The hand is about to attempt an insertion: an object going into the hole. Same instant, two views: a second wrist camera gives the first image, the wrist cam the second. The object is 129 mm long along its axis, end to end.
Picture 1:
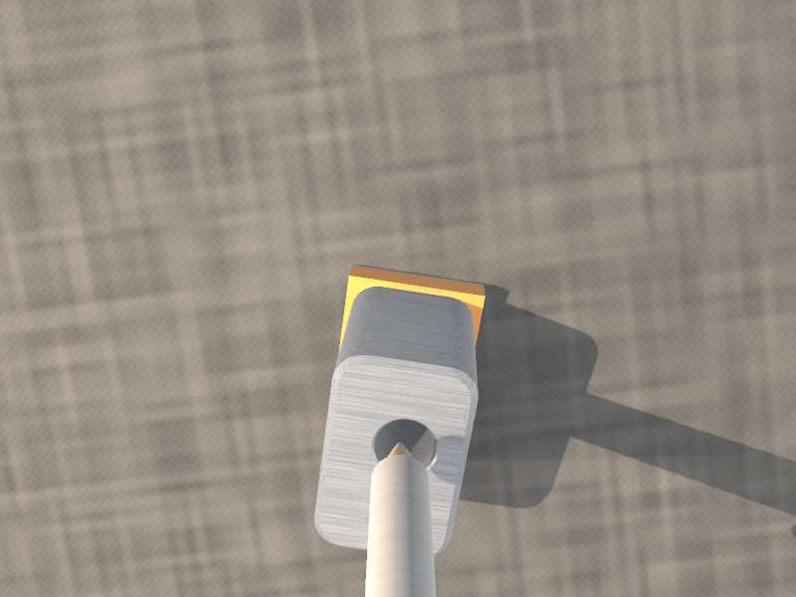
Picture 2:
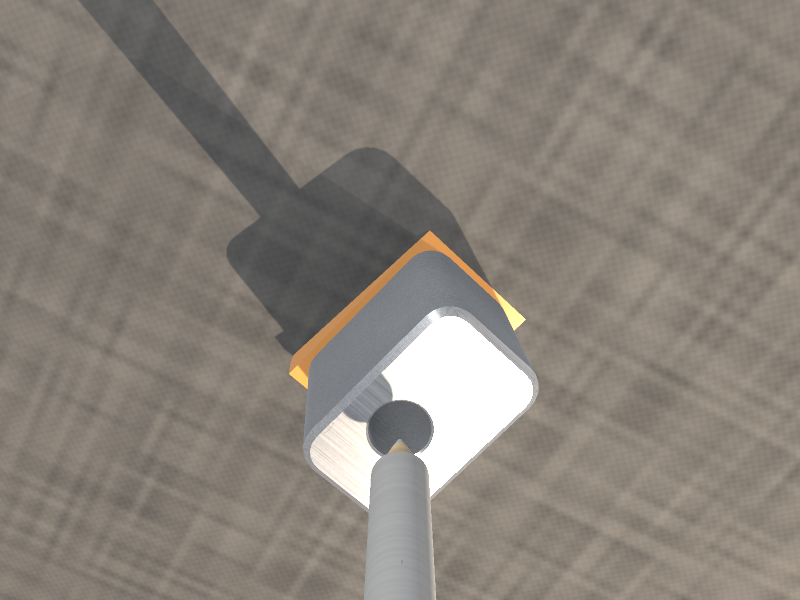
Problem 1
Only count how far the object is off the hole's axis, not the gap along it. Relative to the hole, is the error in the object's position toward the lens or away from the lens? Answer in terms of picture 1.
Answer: Toward the lens

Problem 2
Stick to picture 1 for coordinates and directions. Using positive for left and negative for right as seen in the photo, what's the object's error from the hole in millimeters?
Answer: +1.3 mm

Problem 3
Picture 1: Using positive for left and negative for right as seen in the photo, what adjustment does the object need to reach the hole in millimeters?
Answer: -1.3 mm

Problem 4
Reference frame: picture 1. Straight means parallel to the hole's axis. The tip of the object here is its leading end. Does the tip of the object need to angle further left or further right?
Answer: Further right

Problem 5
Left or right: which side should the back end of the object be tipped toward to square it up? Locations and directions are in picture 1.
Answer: Left

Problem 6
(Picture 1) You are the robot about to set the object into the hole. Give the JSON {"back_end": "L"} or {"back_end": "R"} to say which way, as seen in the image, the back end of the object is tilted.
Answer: {"back_end": "R"}

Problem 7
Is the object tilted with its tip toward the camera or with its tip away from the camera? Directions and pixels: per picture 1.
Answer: It's tilted 2° with its tip away from the camera.

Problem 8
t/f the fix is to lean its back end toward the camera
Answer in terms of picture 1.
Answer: false

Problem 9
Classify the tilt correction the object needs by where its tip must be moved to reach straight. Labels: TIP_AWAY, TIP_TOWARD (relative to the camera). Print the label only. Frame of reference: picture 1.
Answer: TIP_TOWARD
